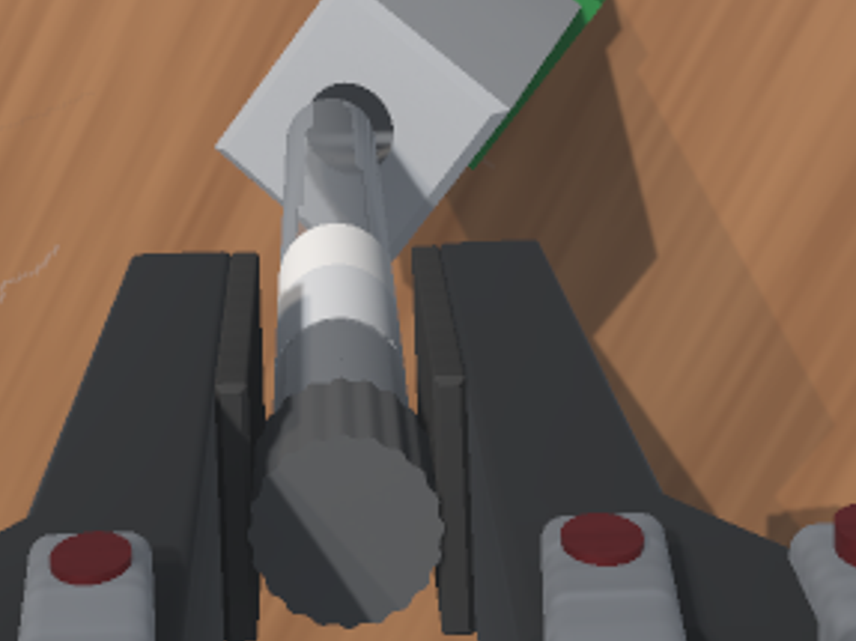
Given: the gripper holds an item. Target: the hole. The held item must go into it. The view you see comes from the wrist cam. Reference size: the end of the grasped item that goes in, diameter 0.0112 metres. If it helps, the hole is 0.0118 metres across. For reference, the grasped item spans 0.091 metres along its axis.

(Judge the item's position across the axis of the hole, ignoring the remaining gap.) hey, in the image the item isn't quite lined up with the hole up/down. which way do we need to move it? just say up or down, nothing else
up

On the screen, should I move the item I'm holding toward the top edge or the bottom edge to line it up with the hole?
top

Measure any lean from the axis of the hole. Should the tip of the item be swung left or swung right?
It should be swung right.

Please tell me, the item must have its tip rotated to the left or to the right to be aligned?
To the right.

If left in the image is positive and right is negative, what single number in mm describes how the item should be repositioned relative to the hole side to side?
-1 mm

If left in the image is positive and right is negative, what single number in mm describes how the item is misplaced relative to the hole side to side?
+1 mm

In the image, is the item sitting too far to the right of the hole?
No
